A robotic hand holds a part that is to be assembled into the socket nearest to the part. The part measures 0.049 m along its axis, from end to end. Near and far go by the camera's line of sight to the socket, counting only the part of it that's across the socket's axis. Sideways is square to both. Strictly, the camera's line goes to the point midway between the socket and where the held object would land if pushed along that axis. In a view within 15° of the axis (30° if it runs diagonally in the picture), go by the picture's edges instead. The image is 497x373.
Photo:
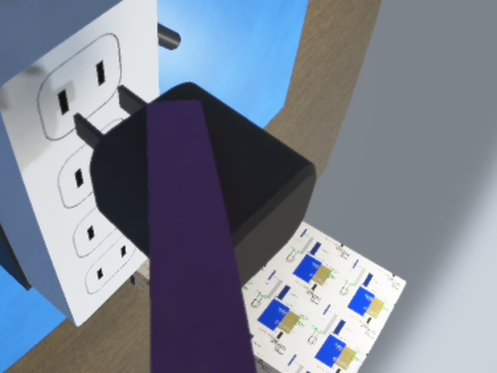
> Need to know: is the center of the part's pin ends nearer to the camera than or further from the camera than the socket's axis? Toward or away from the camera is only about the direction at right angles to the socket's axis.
nearer
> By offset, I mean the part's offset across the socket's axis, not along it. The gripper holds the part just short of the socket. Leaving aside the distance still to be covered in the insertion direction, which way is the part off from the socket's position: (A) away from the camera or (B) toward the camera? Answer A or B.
B
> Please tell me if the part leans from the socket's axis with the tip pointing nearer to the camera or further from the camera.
further
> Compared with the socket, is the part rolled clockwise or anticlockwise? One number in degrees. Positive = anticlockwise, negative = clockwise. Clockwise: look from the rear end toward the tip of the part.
0
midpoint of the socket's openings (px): (82, 87)
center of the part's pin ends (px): (98, 108)
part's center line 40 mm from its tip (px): (230, 215)
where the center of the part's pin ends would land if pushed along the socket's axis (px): (73, 92)
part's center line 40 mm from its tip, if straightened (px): (246, 200)
